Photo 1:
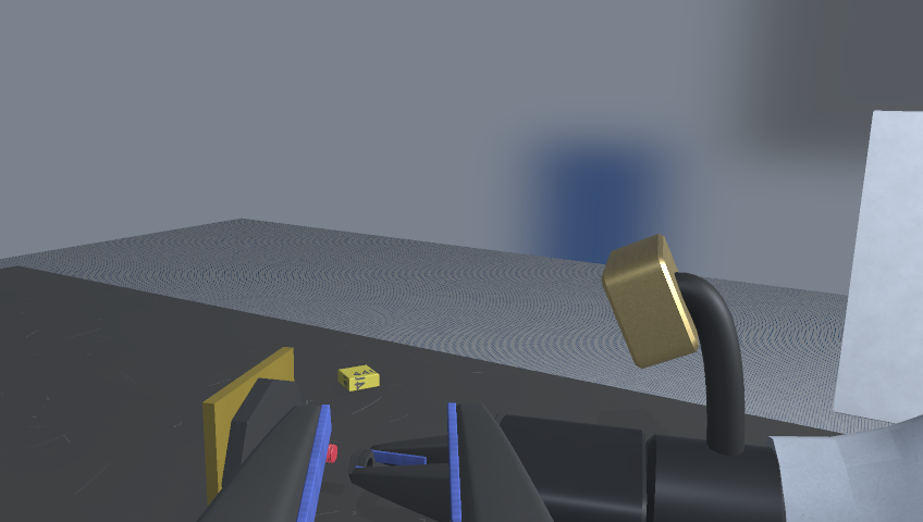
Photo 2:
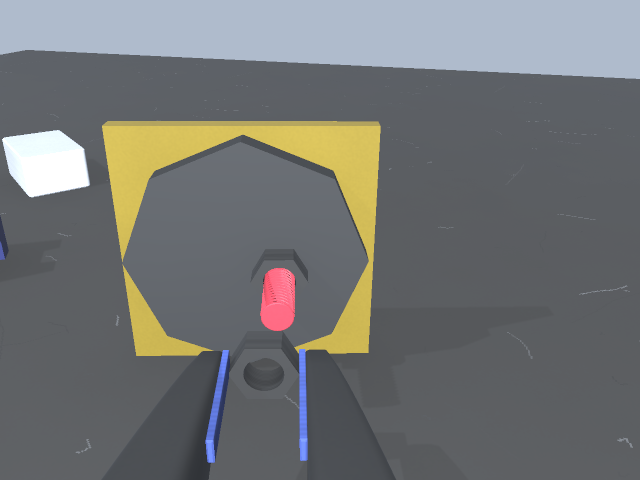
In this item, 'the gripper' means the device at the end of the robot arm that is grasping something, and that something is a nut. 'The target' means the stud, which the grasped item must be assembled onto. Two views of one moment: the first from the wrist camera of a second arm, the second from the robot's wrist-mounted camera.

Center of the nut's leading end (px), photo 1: (354, 465)
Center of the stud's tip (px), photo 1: (334, 453)
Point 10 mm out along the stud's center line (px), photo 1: (356, 456)
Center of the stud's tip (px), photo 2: (277, 317)
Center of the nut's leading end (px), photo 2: (266, 354)
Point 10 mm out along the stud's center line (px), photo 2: (276, 342)
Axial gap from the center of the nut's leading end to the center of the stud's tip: 10 mm
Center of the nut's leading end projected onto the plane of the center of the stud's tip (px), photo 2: (268, 329)
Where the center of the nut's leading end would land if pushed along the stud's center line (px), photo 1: (332, 462)
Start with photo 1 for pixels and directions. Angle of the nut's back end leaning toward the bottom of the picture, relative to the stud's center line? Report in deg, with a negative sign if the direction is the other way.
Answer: 0.6
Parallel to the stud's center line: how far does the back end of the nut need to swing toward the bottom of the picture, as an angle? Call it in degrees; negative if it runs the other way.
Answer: -0.6
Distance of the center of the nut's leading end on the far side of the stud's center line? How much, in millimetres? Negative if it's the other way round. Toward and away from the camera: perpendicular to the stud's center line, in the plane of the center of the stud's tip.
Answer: 0
